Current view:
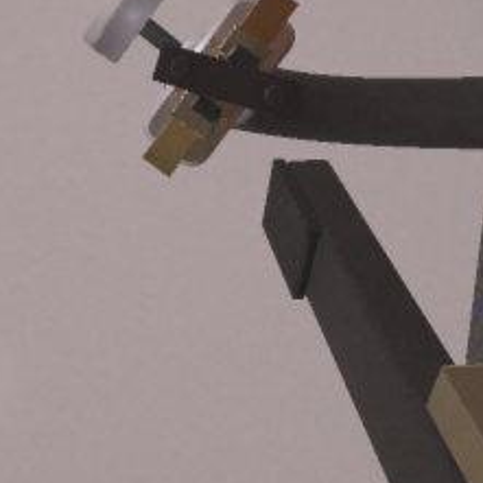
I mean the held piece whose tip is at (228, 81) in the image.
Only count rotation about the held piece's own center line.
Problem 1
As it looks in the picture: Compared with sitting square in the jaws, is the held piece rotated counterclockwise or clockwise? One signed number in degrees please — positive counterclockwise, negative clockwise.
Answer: 19.2
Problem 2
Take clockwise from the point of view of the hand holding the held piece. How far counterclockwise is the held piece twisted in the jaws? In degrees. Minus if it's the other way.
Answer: -19.2
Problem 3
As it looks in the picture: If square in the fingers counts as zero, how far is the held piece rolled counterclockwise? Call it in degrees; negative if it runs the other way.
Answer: 19.2
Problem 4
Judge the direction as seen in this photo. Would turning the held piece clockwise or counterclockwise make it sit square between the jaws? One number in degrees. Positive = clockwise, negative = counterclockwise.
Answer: 19.2
